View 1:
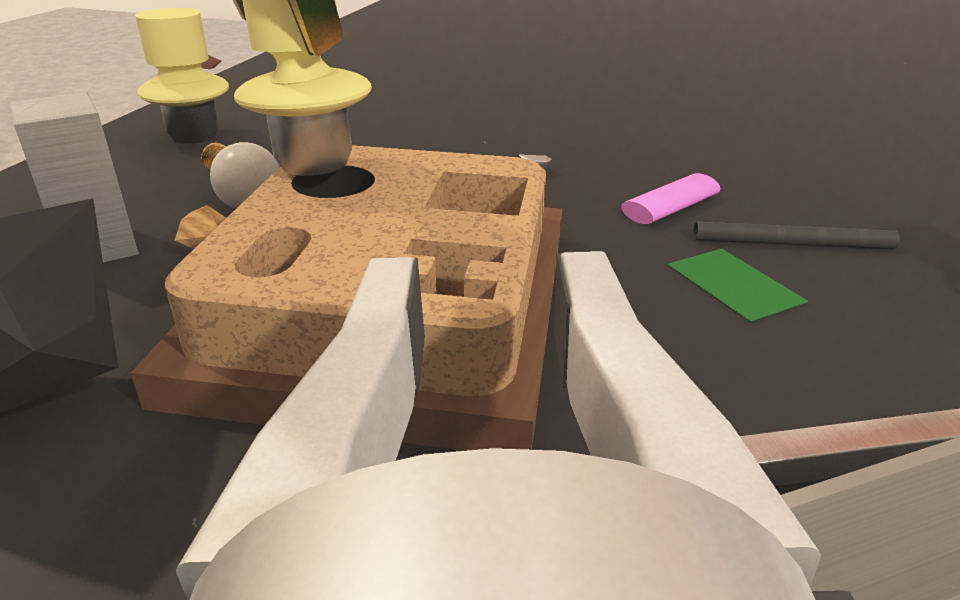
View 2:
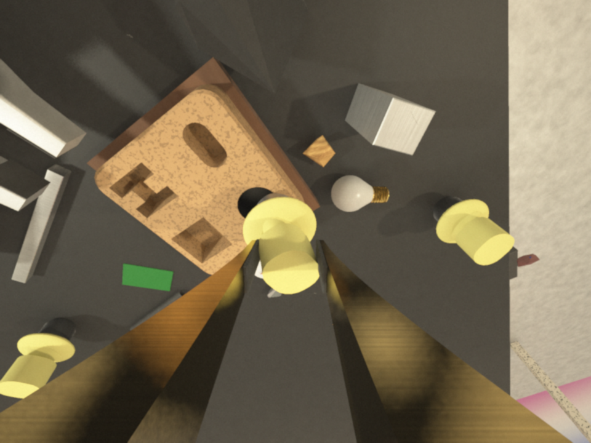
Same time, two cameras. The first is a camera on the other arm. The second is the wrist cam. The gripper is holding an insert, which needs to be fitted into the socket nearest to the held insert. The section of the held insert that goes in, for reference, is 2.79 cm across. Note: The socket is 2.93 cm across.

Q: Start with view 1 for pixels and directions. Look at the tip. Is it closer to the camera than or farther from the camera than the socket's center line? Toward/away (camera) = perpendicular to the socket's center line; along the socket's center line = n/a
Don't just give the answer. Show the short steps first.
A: View 1: tip at [315, 165], socket at [333, 180]
View 2: tip at [274, 207], socket at [258, 205]
Let g be the gap along the axis, d the offset away from view 1's camera, and s the offset to the right in view 1
s ≈ -5.8 mm
In view 1 it looks 6.0 mm out along the axis: 0.92 g + 0.39 d = 6.0
In view 2 it looks 11.4 mm across the axis (right is positive): 0.85 d - 0.52 s = 11.4
Solving: g = 2.3 mm, d = 9.9 mm
=> Farther

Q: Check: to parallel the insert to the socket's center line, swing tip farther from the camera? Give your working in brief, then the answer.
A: If it were straight, the insert would be seen about 68° from end-on
It's seen about 73° from end-on
Its back end leans 73 - 68 = 5° farther from the camera, so its tip points closer to the camera
=> Yes

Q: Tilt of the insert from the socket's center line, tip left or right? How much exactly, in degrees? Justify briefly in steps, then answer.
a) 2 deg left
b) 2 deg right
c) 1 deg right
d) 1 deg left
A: Tip at [315, 165]
50 mm back along its center line: [292, 17]
If it were straight, that would be at [297, 19]
The difference has a component of 4.8 px left
At about 3.15 px/mm, that's 4.8 / 3.15 = 1.5 mm
Its back end leans asin(1.5 / 50) = 2° that way, so its tip points right
=> b
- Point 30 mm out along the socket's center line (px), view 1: [324, 96]
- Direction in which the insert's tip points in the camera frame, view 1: [0.03, 0.87, 0.48]
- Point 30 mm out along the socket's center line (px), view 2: [258, 230]
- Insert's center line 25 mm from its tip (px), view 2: [280, 228]
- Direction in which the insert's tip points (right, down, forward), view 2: [-0.20, -0.57, 0.80]
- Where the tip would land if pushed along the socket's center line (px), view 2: [274, 205]
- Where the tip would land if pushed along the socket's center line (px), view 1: [315, 171]
